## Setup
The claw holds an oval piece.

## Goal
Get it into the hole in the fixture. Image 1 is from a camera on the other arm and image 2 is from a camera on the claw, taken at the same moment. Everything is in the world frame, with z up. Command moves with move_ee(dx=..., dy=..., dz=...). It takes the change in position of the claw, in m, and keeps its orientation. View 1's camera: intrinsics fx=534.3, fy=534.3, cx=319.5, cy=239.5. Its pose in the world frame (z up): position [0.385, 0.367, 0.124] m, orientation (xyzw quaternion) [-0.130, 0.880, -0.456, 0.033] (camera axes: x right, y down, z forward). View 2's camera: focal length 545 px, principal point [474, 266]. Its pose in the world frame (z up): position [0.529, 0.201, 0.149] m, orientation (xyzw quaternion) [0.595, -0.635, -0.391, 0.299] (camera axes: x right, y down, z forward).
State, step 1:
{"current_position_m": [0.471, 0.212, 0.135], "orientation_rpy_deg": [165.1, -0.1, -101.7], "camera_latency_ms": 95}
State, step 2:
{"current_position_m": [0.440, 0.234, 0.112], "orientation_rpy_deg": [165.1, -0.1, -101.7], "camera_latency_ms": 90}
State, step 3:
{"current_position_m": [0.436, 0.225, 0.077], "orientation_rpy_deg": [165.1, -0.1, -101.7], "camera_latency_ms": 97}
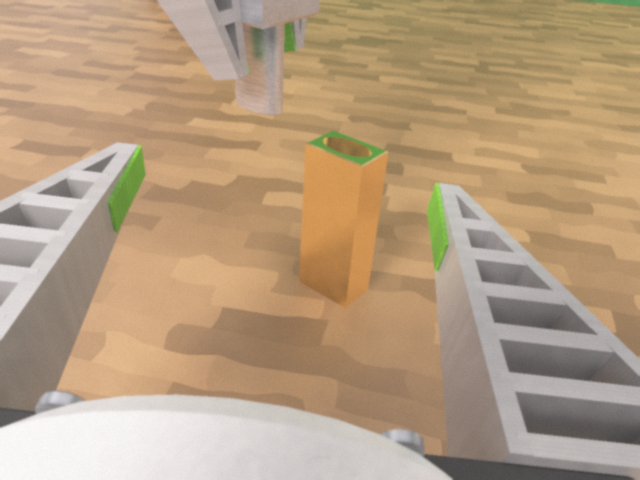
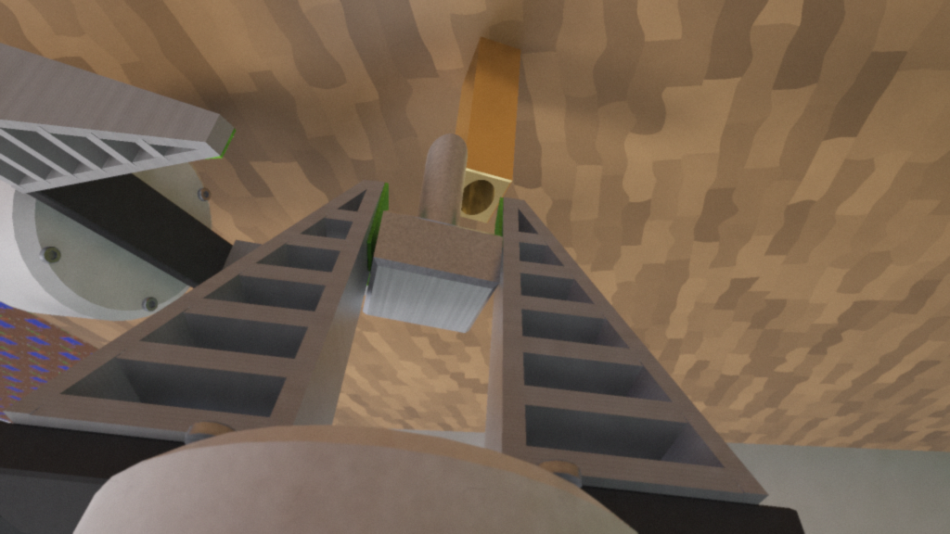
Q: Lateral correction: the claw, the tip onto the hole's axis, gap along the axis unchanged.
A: move_ee(dx=-0.027, dy=-0.003, dz=0.000)
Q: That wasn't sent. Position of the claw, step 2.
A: [0.440, 0.234, 0.112]
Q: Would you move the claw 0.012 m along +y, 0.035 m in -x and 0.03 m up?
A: move_ee(dx=-0.035, dy=0.012, dz=0.030)
